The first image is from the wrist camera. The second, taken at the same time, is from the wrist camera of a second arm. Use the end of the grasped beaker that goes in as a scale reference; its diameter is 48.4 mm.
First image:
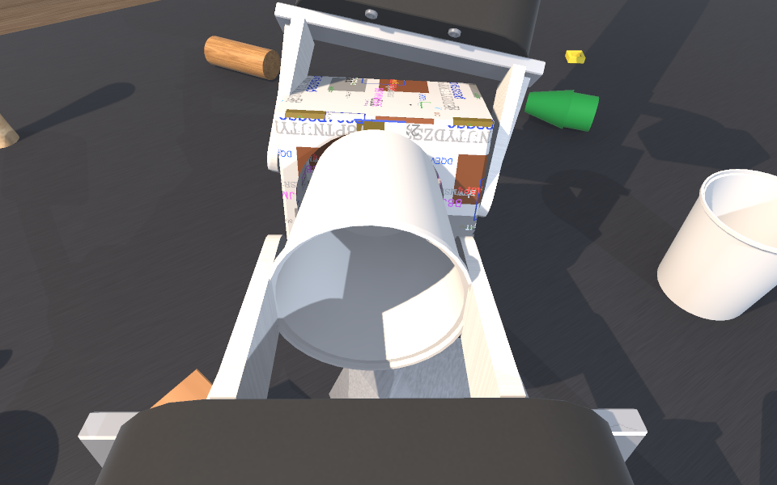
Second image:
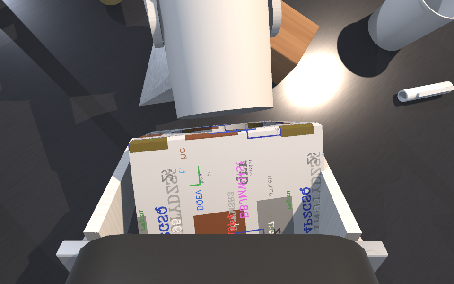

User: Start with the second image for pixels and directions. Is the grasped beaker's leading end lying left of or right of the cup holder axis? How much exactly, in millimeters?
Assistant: 1 mm left
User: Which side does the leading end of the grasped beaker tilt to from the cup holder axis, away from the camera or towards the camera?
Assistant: towards
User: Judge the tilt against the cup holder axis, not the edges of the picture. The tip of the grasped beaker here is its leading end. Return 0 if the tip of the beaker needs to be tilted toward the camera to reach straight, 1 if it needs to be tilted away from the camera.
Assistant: 1
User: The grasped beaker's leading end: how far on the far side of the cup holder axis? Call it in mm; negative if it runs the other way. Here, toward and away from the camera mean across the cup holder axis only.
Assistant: -11
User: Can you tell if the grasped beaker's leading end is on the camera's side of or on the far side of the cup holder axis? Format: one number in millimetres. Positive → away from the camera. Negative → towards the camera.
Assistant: -11
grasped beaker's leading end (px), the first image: (375, 187)
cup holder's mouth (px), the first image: (369, 202)
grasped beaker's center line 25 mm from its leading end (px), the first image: (373, 225)
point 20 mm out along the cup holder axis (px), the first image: (367, 228)
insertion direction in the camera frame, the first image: [0.02, -0.57, 0.82]
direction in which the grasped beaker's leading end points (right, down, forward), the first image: [0.00, -0.61, 0.79]
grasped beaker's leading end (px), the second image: (225, 113)
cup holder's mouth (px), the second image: (227, 126)
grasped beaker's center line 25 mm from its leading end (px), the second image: (219, 64)
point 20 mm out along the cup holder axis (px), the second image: (224, 90)
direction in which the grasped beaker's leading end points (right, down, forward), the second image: [0.11, 0.99, 0.05]
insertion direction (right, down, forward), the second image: [0.09, 0.99, 0.10]
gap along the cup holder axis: 7 mm
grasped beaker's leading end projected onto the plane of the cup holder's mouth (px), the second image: (226, 128)
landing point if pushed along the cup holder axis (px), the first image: (375, 179)
